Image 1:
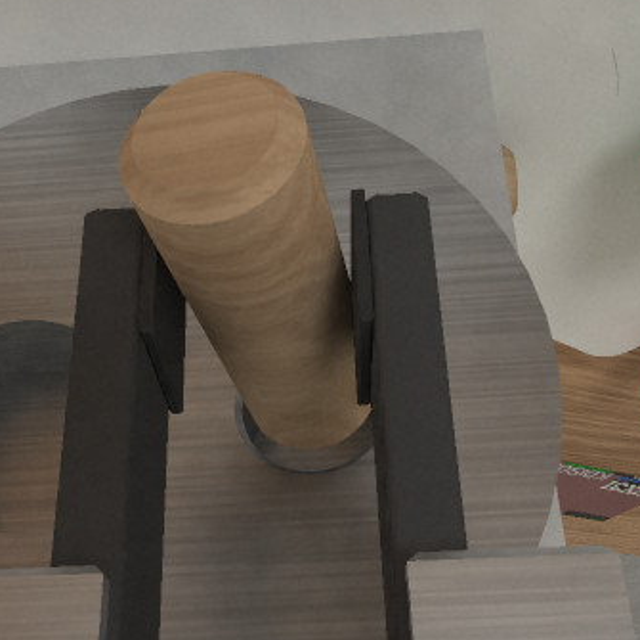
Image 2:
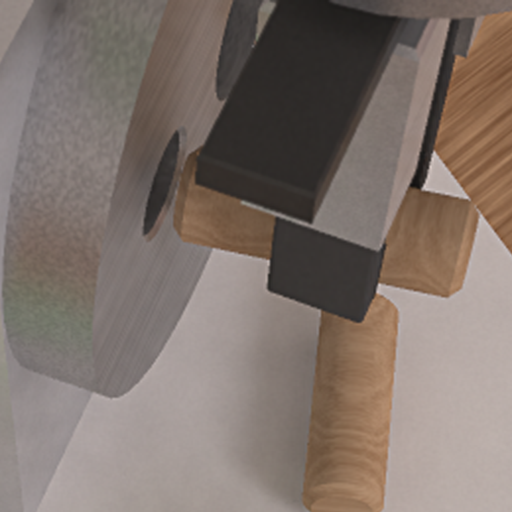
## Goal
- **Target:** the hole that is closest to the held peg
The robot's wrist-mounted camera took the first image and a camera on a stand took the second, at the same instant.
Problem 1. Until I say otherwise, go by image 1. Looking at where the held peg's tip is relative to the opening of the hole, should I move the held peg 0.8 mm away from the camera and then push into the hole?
Not yet. Swing the held peg's rear end 7 degrees right, pivoting on its tip. Then make that move, and slide it straight in.
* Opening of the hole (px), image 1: (310, 403)
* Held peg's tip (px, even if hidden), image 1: (314, 396)
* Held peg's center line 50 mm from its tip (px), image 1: (207, 136)
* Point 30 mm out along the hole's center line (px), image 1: (293, 277)
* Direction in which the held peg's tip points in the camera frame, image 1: [0.20, 0.45, 0.87]
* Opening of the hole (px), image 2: (165, 184)
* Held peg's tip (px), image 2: (182, 191)
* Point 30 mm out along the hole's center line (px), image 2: (326, 237)
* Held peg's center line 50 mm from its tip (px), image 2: (464, 250)
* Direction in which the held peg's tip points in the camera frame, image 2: [-0.97, -0.23, 0.12]
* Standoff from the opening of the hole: 3.5 mm
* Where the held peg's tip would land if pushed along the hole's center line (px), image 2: (163, 185)
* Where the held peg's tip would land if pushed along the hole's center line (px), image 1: (316, 408)
